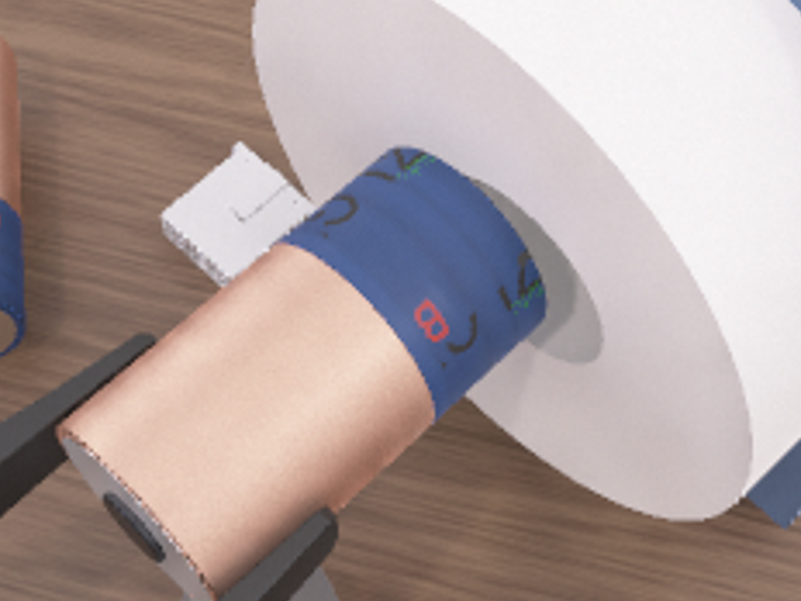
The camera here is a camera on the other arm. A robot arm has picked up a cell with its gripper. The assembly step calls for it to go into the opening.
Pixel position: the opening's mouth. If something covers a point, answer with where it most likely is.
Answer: (514, 271)
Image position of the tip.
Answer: (462, 238)
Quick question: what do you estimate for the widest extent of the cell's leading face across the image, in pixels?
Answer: 231 px
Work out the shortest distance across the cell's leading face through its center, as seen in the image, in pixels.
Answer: 90 px
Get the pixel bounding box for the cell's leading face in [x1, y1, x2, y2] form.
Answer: [381, 144, 548, 328]
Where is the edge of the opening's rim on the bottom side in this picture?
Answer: (592, 362)
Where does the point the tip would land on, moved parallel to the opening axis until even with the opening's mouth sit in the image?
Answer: (468, 233)
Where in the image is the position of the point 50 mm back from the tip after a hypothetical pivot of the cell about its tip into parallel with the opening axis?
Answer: (194, 463)
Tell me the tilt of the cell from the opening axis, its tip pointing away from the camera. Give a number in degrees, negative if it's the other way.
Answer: 1.1
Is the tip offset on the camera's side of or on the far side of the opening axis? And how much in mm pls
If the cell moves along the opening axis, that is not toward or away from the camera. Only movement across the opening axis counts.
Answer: far side, 4 mm
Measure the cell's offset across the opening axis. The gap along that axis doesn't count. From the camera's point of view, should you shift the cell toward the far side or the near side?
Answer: The near side
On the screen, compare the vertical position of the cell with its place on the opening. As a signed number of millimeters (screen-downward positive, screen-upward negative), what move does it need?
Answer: +8 mm
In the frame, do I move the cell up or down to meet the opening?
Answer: down
